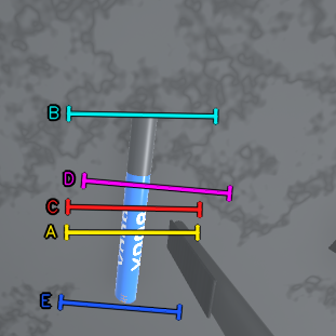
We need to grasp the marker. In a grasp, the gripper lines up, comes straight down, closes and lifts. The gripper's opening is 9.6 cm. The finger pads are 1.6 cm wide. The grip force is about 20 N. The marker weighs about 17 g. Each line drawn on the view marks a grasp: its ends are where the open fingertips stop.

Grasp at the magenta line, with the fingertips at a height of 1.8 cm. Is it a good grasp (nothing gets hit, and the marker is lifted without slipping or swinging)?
No
